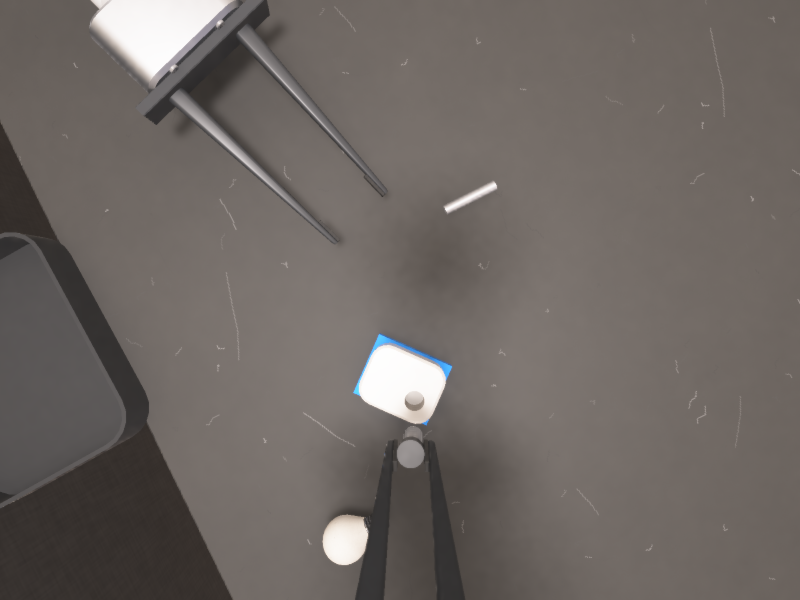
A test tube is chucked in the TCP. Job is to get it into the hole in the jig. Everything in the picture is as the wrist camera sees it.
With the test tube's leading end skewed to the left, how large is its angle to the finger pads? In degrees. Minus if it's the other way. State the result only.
-2
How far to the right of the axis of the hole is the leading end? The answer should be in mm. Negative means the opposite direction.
-0.8
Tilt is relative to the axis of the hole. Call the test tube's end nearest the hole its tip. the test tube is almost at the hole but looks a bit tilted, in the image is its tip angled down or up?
its tip is angled down.
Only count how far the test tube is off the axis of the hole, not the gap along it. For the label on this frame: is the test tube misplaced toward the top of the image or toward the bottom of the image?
Bottom
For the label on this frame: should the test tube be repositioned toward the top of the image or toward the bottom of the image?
Top
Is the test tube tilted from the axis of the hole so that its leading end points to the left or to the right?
Right
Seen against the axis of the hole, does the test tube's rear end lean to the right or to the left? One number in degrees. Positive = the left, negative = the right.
2
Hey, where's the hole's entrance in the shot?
(414, 400)
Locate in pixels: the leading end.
(413, 435)
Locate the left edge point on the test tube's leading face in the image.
(404, 435)
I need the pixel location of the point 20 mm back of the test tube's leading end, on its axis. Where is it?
(411, 444)
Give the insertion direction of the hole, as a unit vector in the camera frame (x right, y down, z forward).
[0.03, 0.01, 1.00]
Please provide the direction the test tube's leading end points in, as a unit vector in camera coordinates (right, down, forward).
[0.06, 0.09, 0.99]
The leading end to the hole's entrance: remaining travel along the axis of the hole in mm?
Can't tell exactly when looking along the axis: about 21 to 49 mm. A side view would settle it.
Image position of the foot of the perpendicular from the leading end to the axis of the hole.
(414, 416)
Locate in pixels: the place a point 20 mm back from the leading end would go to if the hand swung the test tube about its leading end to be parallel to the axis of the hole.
(413, 448)
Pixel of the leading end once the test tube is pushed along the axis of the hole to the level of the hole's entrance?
(413, 417)
